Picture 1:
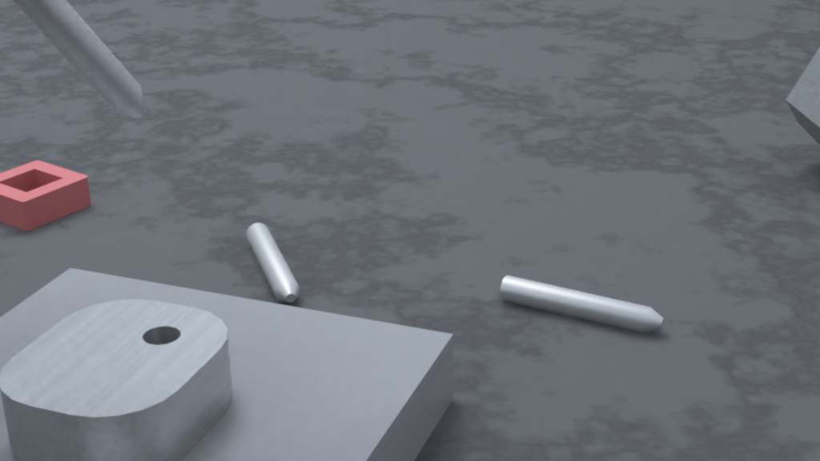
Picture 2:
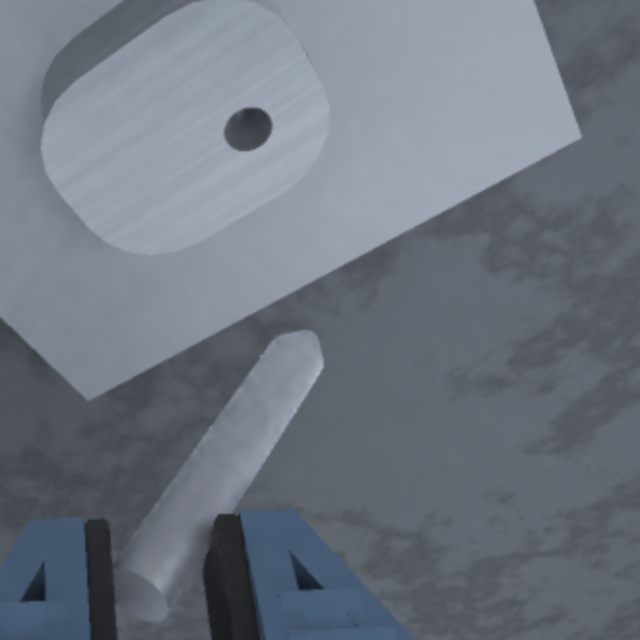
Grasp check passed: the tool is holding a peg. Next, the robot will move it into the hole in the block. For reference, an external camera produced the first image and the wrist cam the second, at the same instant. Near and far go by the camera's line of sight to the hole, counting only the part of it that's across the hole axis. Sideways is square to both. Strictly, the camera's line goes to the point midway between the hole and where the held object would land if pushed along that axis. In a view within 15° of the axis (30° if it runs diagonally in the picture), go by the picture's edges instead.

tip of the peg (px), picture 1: (139, 113)
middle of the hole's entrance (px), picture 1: (161, 335)
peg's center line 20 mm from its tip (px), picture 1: (54, 17)
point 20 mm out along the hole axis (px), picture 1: (150, 228)
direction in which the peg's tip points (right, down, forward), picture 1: [0.48, 0.64, 0.60]
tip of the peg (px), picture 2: (308, 339)
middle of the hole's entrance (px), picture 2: (248, 129)
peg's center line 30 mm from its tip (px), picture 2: (176, 534)
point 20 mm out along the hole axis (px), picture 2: (276, 213)
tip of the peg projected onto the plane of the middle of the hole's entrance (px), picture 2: (244, 142)
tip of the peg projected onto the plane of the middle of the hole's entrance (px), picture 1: (164, 340)
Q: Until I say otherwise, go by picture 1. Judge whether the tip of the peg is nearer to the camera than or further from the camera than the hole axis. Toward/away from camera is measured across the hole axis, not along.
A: nearer
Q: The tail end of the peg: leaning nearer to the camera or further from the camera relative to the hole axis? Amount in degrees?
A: nearer, 11.2 degrees
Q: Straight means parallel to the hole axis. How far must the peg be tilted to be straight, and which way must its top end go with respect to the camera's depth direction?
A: 11.2 degrees, top end away from the camera
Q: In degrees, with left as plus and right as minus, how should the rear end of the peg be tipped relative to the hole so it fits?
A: -31.8°
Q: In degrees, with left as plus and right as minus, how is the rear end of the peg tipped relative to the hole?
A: +31.8°
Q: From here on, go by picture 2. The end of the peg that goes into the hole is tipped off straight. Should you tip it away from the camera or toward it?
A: toward
